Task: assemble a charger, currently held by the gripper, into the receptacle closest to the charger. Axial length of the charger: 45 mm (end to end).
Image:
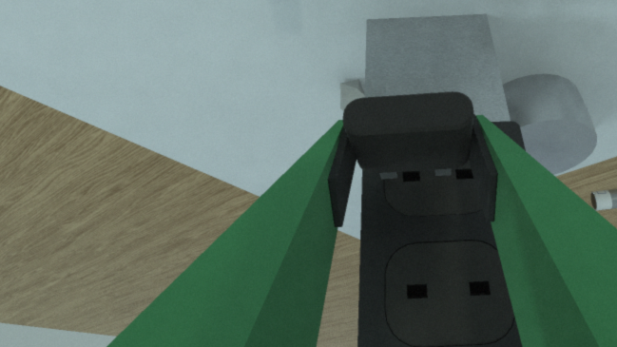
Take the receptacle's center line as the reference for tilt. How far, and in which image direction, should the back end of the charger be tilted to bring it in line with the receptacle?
2.7° to the right
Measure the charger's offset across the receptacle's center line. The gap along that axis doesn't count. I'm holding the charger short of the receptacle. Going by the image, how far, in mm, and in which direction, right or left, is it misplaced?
9 mm, left
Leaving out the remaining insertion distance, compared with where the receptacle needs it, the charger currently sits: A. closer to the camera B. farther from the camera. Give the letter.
A
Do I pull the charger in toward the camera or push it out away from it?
Push it out away from the camera, 1 mm.
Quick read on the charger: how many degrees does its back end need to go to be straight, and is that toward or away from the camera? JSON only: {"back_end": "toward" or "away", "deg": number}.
{"back_end": "away", "deg": 4.2}
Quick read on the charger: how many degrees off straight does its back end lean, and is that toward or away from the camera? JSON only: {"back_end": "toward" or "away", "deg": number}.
{"back_end": "toward", "deg": 4.2}
